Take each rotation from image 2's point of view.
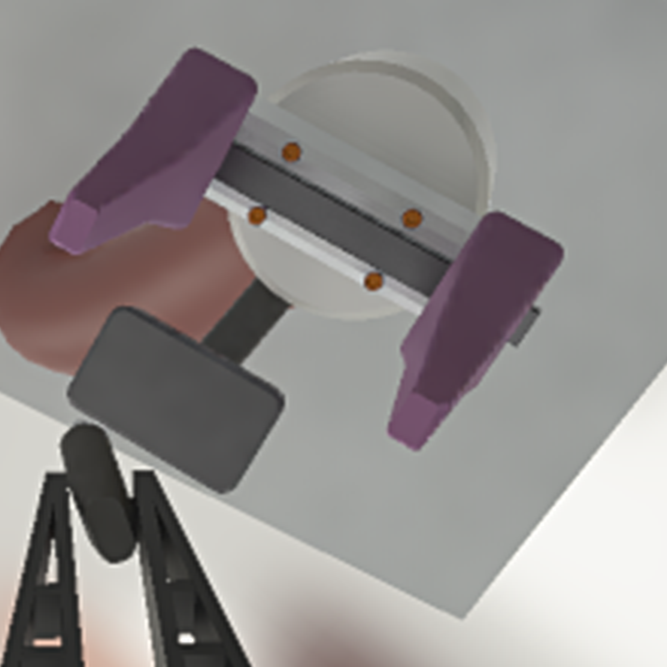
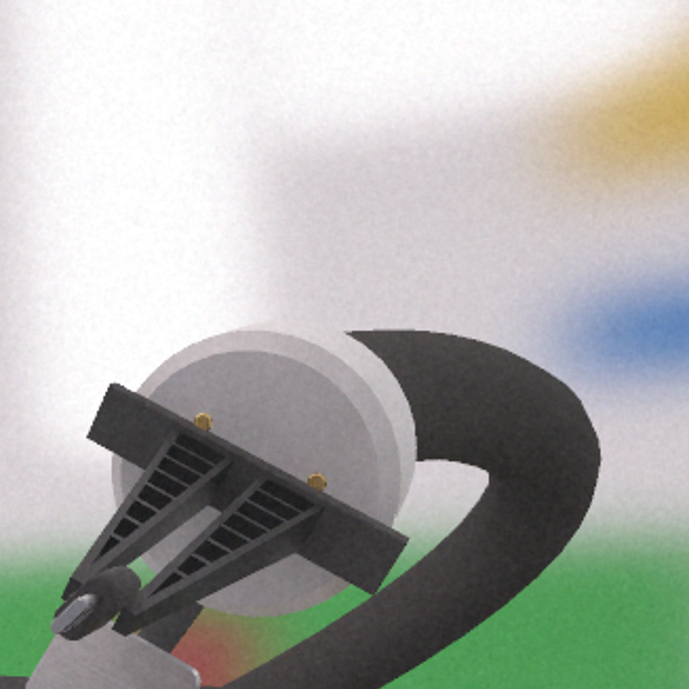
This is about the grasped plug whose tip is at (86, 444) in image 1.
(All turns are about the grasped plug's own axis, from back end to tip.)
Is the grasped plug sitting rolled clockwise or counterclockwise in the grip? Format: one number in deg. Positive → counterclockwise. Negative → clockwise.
-18.7
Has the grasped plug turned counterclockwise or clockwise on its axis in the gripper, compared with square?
Clockwise
